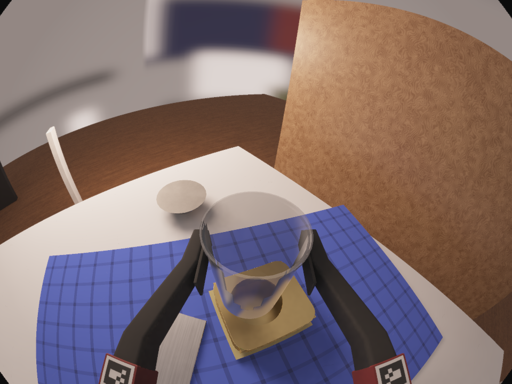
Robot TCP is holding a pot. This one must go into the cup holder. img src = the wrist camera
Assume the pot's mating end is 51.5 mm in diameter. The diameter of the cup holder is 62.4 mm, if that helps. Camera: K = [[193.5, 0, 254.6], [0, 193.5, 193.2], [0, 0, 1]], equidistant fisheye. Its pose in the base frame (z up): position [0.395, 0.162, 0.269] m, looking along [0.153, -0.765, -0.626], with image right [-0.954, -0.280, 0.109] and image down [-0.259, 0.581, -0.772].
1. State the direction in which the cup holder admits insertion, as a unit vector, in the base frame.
[0.00, 0.00, -1.00]

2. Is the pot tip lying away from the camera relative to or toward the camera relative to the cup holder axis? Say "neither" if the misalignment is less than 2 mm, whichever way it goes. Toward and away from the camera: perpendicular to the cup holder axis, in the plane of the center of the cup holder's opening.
toward

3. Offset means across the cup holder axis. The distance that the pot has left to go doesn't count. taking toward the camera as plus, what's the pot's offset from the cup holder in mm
+14 mm

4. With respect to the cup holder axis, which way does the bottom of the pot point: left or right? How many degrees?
right, 2 deg

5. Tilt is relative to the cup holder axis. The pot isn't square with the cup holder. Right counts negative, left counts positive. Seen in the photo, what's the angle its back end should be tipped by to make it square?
-2°

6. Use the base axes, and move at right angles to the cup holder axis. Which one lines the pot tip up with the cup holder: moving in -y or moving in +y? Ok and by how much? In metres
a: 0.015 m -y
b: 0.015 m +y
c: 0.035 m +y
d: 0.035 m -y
a

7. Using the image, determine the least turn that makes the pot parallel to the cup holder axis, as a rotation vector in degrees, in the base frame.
[0, -2, 0]

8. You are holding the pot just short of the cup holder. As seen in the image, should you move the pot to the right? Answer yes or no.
Yes

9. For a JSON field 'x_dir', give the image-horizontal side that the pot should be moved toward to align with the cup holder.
right

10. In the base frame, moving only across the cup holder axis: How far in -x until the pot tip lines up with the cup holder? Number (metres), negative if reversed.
0.010
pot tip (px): [248, 292]
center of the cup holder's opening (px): [256, 300]
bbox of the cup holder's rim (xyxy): [229, 277, 282, 325]
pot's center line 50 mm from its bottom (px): [252, 266]
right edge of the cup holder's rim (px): [282, 306]
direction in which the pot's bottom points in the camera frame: [-0.07, 0.78, 0.63]

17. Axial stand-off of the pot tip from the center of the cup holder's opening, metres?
Can't tell exactly from this far: probably 0.047 to 0.072 m. A closer look would settle it.
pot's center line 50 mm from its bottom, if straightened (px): [254, 266]
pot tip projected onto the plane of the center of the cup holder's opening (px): [245, 308]
